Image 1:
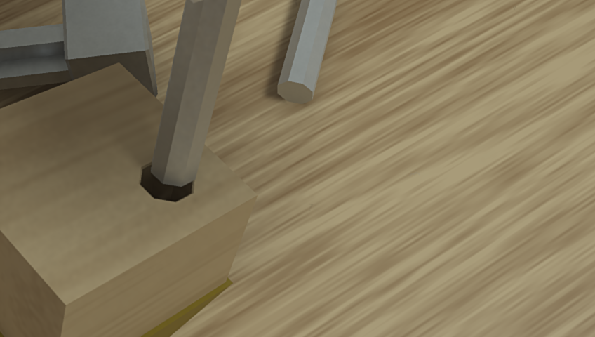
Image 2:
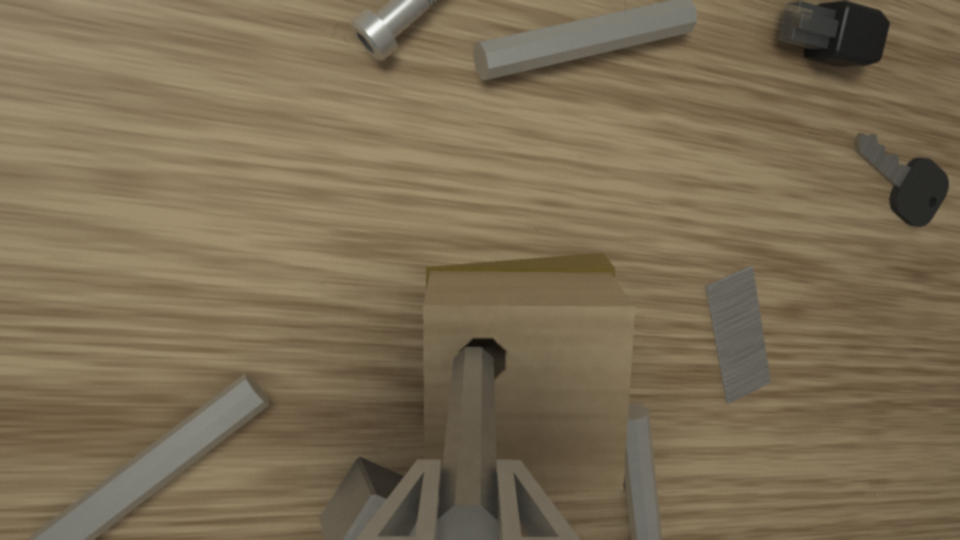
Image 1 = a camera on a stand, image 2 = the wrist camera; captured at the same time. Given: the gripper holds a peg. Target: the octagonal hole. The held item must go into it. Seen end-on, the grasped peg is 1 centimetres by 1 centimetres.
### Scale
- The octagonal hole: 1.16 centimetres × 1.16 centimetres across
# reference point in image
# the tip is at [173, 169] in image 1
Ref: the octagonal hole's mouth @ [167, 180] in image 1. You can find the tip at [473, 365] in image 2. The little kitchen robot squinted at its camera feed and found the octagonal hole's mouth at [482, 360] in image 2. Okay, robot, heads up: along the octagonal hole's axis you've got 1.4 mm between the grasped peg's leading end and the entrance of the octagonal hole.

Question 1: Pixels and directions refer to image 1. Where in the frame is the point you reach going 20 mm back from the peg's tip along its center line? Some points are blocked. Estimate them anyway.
[189, 102]
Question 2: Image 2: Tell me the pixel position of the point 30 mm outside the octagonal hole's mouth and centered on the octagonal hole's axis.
[484, 411]
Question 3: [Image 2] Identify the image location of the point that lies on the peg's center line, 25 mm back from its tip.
[471, 411]
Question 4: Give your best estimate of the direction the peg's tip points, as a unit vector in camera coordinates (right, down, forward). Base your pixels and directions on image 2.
[0.01, -0.28, 0.96]
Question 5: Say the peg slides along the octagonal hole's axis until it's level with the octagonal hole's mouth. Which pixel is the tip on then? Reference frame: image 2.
[473, 363]
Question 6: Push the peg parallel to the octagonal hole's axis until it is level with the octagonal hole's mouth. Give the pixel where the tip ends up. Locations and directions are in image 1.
[172, 173]
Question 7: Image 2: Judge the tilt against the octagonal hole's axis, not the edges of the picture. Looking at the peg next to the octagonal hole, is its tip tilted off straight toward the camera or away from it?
Its tip is tilted off toward the camera.
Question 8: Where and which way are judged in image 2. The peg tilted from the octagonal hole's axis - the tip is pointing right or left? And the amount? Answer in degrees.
1° right
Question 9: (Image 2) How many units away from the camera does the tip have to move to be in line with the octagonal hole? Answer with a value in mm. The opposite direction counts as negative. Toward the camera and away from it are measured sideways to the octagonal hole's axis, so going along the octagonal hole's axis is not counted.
-0.8
